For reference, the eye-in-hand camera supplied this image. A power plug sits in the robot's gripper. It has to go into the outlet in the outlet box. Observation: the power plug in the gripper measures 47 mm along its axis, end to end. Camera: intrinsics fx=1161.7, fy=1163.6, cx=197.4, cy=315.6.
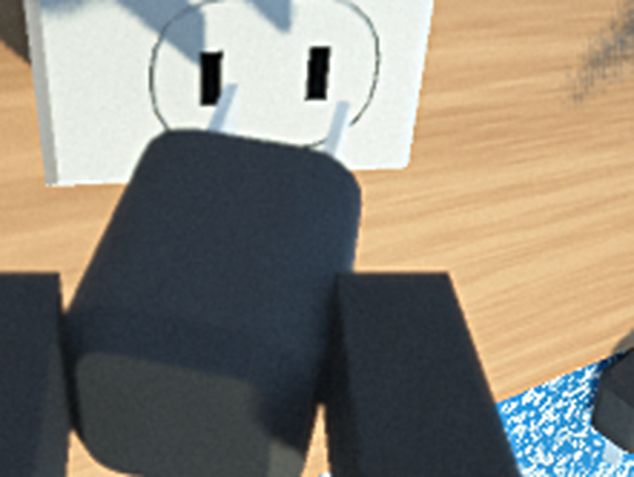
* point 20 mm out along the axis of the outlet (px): (288, 181)
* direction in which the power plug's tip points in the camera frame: [0.26, -0.70, 0.66]
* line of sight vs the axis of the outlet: 34°
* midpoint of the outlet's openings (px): (264, 76)
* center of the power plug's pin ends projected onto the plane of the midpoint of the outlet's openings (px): (278, 75)
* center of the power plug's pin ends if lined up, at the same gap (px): (273, 113)

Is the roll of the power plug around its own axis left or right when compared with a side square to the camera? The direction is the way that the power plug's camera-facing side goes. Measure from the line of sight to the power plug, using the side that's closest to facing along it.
left
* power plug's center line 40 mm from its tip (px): (194, 371)
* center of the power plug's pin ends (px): (287, 113)

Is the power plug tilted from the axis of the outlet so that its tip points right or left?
right

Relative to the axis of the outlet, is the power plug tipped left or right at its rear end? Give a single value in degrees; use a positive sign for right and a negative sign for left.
-20
